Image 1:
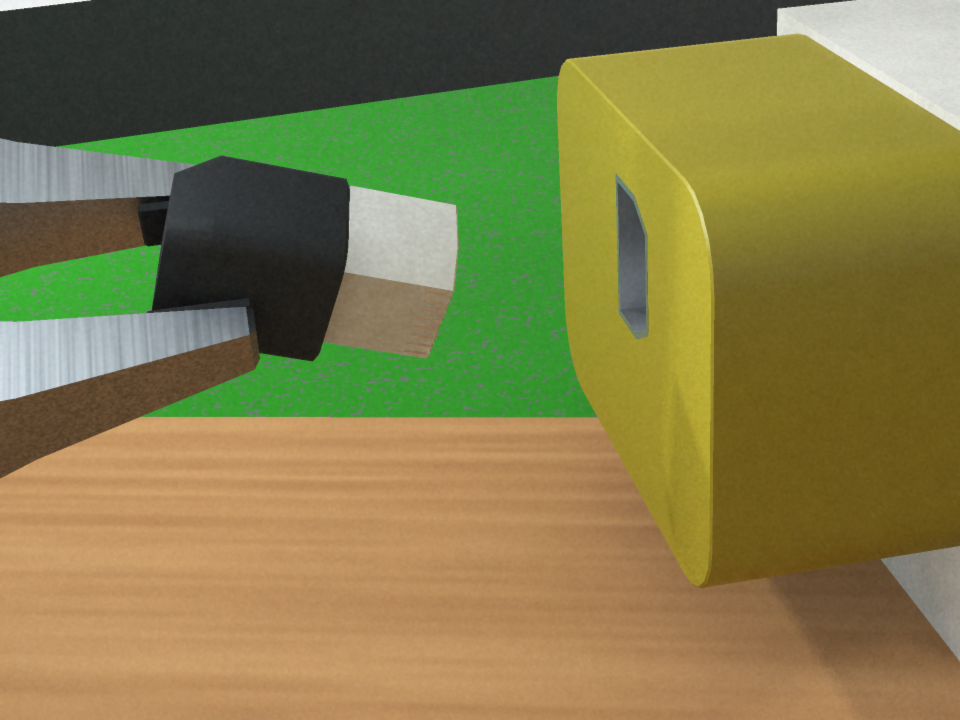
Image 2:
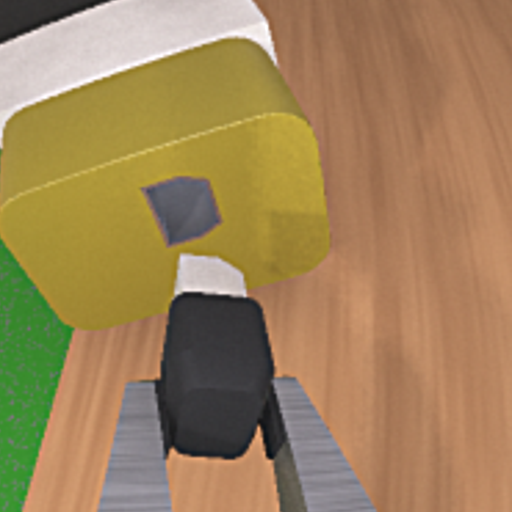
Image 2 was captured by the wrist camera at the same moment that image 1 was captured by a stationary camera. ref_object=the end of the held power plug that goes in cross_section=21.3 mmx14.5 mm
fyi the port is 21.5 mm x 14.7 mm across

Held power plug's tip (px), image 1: (439, 290)
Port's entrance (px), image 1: (632, 264)
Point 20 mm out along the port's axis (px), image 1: (502, 281)
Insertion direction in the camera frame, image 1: [0.98, -0.14, 0.14]
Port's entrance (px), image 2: (185, 210)
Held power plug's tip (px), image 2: (205, 296)
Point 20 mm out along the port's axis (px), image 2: (198, 265)
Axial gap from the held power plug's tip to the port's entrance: 0.0296 m
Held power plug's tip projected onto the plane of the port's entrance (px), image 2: (185, 210)
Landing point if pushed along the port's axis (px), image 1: (632, 264)
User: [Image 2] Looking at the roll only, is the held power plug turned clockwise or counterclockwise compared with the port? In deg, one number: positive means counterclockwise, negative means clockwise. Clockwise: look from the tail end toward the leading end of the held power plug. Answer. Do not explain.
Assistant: -24
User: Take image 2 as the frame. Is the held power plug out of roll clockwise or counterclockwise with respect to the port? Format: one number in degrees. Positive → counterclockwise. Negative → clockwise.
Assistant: -24
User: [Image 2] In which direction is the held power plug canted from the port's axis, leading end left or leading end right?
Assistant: Right
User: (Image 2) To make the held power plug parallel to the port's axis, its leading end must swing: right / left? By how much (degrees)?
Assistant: Left, 4°
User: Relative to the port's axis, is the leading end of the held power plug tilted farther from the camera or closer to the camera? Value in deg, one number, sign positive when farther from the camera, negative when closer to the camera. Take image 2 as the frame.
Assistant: 17
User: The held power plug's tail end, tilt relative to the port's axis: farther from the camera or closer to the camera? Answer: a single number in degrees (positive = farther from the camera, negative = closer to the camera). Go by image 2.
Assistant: -17
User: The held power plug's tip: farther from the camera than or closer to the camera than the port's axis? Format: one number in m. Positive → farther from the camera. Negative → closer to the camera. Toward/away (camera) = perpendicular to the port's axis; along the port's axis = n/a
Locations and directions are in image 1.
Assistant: 0.0000
